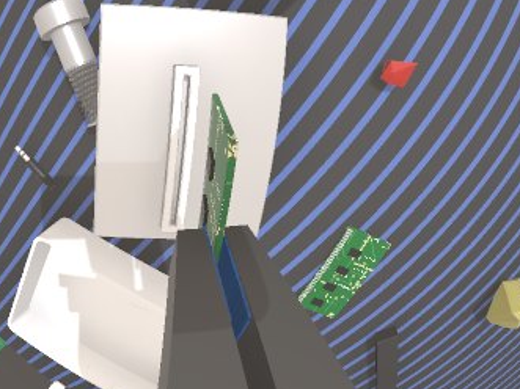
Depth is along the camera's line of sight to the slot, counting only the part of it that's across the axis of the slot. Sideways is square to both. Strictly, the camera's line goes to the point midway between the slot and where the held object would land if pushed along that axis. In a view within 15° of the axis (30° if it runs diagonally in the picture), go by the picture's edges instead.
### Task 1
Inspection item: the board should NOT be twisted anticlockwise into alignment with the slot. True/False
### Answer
True

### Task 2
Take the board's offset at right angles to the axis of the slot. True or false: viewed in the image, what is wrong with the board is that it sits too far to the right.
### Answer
True

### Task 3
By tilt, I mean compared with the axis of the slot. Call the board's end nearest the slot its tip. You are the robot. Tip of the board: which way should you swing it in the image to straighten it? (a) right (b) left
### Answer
b

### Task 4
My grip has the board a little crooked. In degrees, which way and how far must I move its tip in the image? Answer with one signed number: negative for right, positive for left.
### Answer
10°

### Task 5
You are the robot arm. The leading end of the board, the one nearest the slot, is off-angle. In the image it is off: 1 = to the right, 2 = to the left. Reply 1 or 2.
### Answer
1
